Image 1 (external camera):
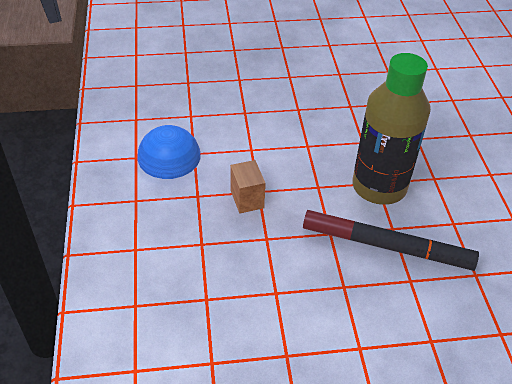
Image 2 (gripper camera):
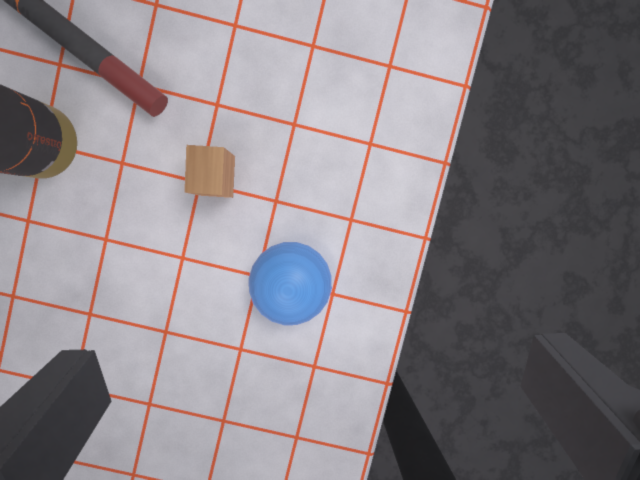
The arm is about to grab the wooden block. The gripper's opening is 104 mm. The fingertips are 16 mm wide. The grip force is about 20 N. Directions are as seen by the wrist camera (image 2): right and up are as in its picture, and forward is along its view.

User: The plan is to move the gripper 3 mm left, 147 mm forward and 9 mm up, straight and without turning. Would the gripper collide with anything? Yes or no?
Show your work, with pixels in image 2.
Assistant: Path of the gripper's tip: [317, 368] to [314, 274]
Height above the table: 165 mm to 18 mm
Nothing is in the way.
Answer: No

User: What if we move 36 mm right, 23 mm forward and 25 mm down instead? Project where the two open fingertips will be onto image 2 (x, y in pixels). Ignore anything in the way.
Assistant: [264, 429] and [597, 416]

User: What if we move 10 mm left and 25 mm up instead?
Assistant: [65, 273] and [487, 260]
